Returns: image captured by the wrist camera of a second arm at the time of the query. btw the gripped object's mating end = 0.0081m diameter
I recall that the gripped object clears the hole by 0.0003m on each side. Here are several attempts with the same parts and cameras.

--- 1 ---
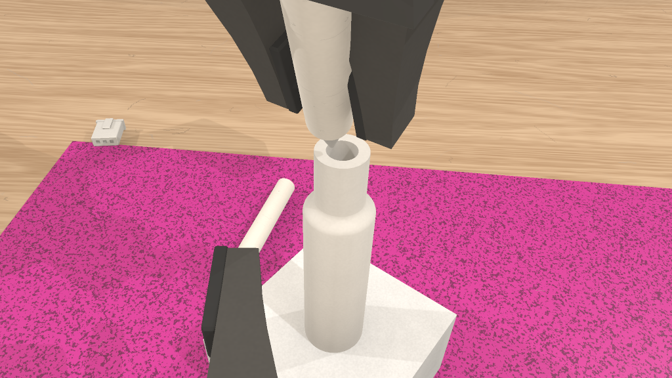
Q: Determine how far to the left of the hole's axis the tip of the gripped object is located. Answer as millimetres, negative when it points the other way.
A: 3

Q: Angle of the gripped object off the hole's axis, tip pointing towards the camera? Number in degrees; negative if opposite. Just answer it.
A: -32.9

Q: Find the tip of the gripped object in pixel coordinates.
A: [331, 144]

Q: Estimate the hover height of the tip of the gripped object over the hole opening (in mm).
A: 5

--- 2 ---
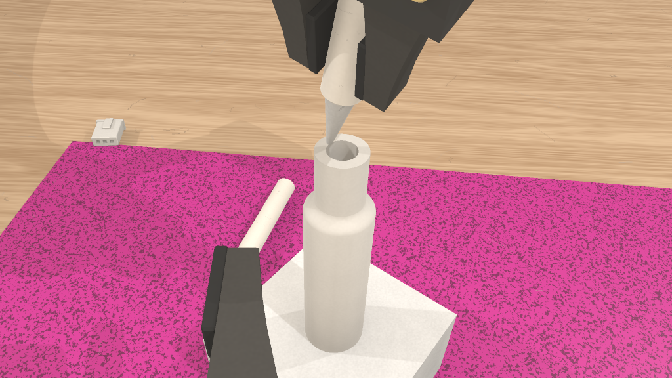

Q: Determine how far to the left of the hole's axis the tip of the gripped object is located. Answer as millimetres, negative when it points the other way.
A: 4

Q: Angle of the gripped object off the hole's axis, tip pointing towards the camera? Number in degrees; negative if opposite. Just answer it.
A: -6.2

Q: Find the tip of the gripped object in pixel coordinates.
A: [329, 142]

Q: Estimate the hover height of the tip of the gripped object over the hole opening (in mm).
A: 1

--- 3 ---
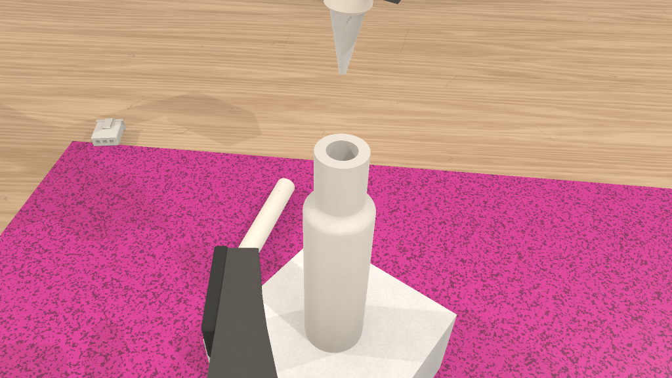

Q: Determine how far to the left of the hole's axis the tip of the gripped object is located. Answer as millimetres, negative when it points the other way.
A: 1

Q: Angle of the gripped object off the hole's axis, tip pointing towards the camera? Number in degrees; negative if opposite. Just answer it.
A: -1.1

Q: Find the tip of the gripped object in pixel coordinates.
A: [342, 73]

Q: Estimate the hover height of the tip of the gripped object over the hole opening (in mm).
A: 22

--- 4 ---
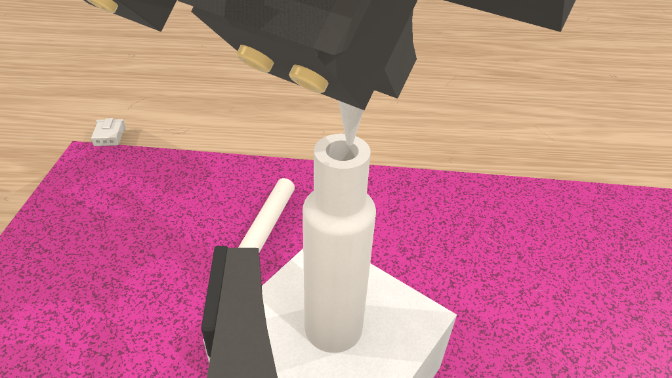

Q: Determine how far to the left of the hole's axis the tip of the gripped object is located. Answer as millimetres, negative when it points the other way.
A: -2

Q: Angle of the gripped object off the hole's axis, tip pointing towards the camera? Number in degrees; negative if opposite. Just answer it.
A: 0.0

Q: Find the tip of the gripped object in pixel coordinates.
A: [349, 143]

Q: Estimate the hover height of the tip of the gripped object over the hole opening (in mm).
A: 5

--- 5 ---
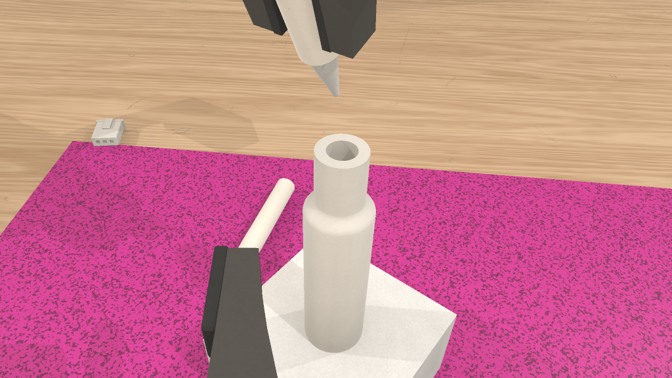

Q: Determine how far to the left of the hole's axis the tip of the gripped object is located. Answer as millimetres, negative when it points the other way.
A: 2

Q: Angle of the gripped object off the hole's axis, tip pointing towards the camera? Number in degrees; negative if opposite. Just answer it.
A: -19.5

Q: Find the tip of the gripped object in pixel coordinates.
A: [336, 94]

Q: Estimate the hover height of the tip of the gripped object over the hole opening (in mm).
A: 12

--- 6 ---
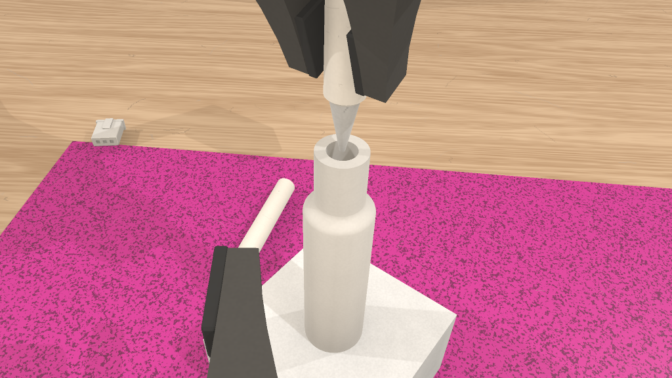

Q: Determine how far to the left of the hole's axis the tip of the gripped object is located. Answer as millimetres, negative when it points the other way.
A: 0

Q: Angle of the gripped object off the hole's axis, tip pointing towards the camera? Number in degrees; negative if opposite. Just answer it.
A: 0.0

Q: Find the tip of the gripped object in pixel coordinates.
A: [342, 150]

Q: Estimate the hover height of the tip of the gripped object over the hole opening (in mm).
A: 0

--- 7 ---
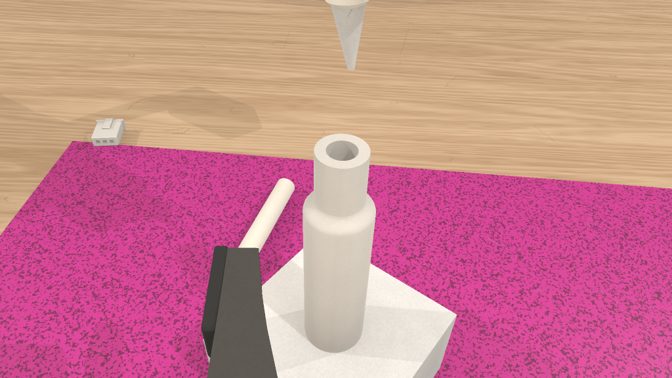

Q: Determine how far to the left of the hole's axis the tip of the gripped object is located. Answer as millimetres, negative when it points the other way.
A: -1

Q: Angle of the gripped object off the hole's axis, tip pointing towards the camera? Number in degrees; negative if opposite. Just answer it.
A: 3.8

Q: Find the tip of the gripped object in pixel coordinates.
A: [351, 69]

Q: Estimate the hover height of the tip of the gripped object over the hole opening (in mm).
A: 21

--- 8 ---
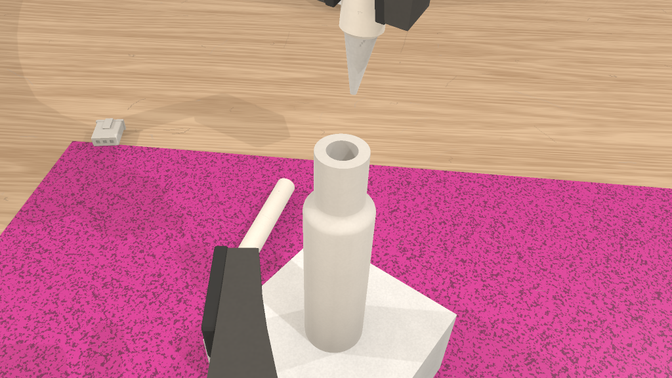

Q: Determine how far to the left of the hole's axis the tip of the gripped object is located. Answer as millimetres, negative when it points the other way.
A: -2

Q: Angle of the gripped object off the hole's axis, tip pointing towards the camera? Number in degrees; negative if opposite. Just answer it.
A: 1.9

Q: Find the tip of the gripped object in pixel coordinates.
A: [353, 93]

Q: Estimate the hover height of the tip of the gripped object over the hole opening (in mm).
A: 15
